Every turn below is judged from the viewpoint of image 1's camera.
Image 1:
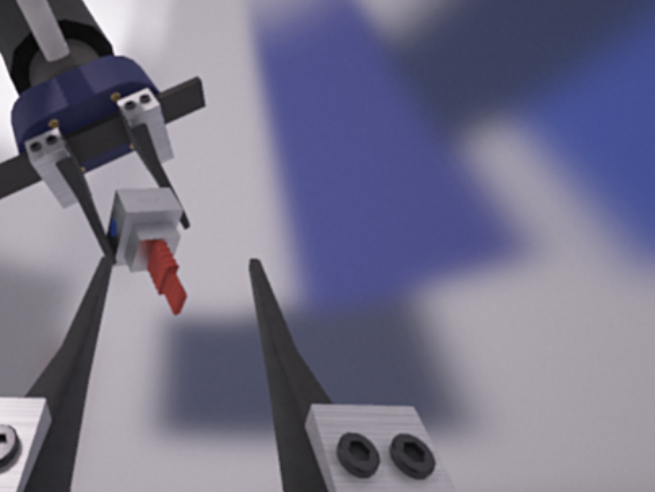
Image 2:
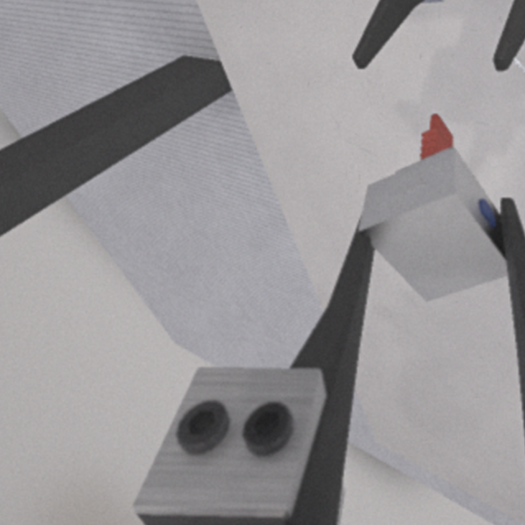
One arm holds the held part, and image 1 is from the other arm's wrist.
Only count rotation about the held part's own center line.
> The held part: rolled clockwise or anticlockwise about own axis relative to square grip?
Clockwise
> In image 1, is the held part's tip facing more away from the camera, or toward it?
Toward
